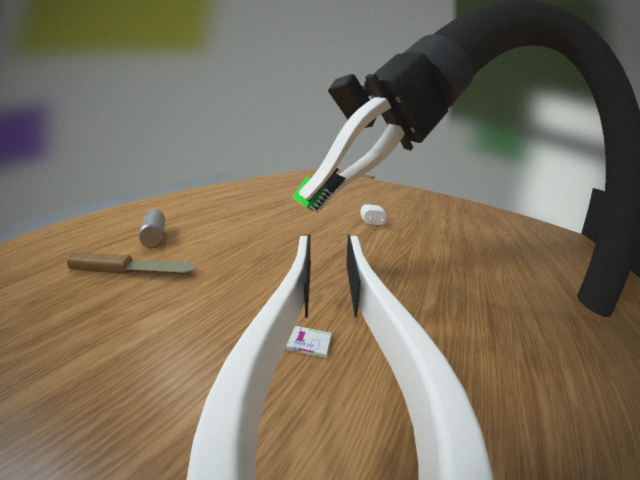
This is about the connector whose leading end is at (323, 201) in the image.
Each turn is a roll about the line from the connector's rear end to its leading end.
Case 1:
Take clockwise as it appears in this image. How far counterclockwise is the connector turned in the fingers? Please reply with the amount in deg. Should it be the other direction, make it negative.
9

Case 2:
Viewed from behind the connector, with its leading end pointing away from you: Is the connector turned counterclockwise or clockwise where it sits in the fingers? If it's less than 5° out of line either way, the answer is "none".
clockwise
